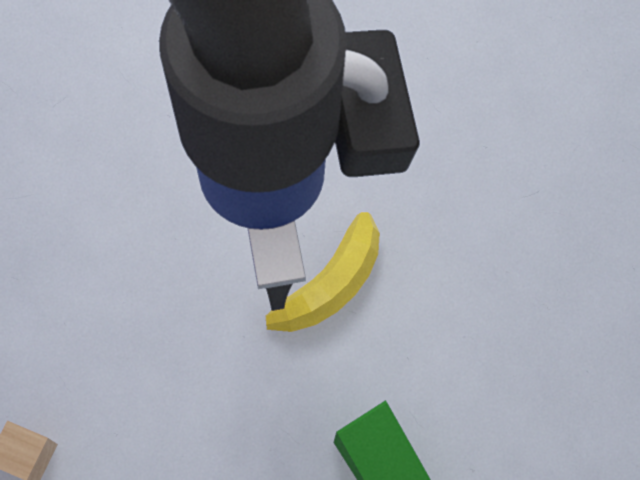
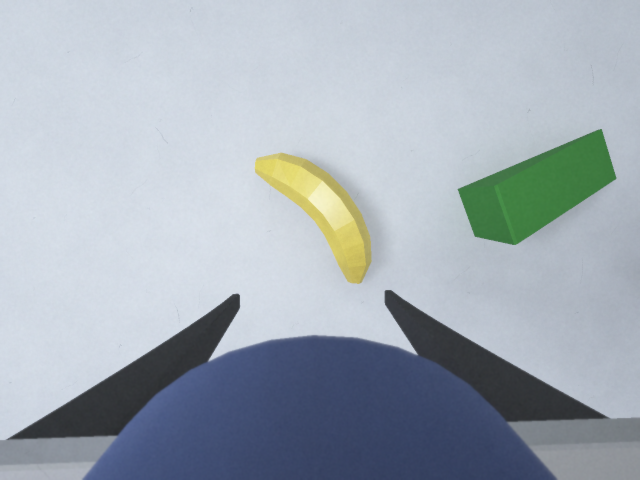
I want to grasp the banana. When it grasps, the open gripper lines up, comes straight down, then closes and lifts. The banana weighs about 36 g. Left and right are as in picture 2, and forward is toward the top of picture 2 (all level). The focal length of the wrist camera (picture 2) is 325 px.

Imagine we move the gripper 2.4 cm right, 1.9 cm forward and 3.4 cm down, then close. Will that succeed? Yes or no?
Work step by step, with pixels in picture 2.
Open fingertips: [293, 250] and [413, 248]
Their height above the table: 2.7 cm
Way in: clear.
Between the pads: nothing. They close 0.5 cm short of it.
Answer: No

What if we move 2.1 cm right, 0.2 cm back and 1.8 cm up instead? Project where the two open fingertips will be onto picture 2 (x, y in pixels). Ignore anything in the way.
[279, 318] and [441, 314]

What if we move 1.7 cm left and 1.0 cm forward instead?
[203, 281] and [350, 277]

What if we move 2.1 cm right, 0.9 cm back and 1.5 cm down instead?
[286, 308] and [417, 305]

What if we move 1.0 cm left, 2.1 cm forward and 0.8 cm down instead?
[222, 254] and [363, 251]
